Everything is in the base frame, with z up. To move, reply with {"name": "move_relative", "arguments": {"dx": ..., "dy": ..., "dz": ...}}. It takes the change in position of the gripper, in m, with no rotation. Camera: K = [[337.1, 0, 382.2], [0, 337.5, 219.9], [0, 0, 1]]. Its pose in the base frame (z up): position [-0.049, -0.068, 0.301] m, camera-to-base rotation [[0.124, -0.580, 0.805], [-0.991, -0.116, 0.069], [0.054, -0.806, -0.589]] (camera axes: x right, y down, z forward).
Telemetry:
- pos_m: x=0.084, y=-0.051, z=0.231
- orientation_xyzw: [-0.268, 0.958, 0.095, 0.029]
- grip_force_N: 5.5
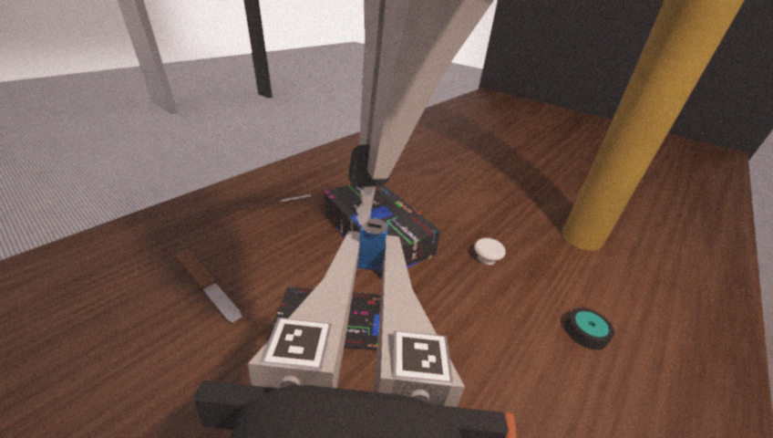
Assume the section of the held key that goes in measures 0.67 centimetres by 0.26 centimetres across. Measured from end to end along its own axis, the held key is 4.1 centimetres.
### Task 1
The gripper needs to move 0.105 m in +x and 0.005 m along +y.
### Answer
{"name": "move_relative", "arguments": {"dx": 0.105, "dy": 0.005, "dz": 0.000}}
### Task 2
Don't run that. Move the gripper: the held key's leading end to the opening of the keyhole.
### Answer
{"name": "move_relative", "arguments": {"dx": 0.000, "dy": -0.007, "dz": -0.001}}
